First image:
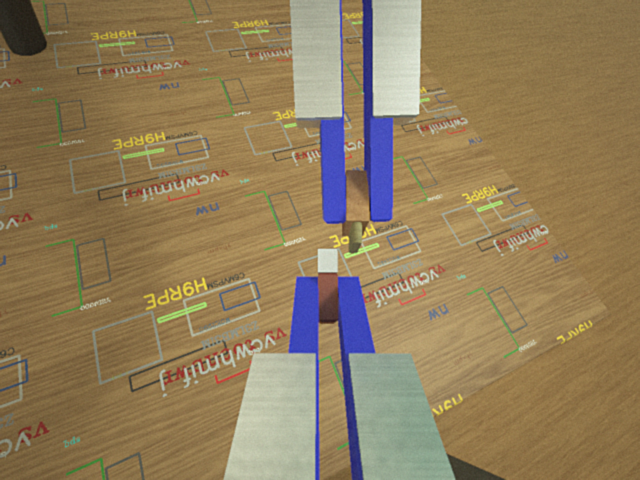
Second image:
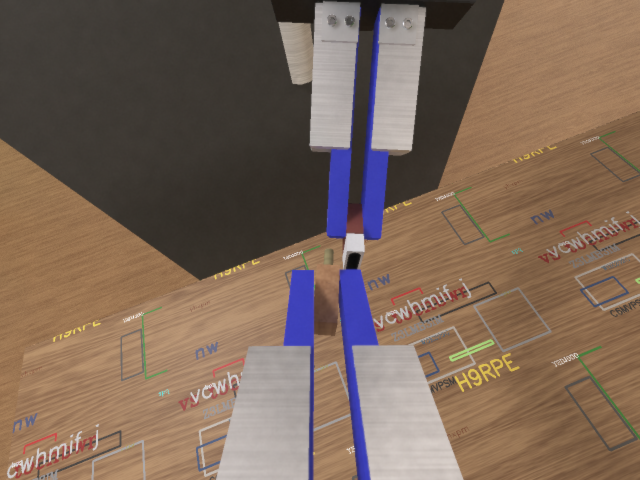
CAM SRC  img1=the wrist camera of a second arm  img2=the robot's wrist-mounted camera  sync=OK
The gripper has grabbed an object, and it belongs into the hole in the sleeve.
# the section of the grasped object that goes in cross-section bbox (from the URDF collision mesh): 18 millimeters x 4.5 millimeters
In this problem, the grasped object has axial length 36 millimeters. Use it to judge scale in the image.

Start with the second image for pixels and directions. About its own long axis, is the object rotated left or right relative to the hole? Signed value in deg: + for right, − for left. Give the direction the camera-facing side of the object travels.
-1

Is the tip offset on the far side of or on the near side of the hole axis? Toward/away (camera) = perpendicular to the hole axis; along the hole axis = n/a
Near side

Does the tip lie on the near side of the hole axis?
Yes

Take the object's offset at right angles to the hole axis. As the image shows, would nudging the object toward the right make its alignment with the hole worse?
No

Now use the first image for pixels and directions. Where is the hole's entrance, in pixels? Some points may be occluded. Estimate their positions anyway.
[326, 255]

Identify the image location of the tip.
[355, 248]

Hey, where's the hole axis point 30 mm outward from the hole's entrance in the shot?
[326, 199]

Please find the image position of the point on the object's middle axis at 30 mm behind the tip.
[354, 191]

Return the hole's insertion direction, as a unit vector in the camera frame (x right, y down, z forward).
[0.00, 0.95, -0.30]

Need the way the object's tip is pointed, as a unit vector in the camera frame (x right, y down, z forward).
[-0.03, 0.94, -0.34]

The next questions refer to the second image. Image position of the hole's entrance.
[353, 262]

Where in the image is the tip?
[328, 256]

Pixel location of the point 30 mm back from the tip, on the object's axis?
[325, 315]

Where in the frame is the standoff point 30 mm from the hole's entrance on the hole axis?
[354, 318]

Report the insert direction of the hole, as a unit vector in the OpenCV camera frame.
[0.05, -0.83, 0.56]

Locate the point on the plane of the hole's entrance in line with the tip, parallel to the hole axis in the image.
[328, 254]

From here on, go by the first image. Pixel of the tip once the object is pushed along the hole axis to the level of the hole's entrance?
[355, 251]
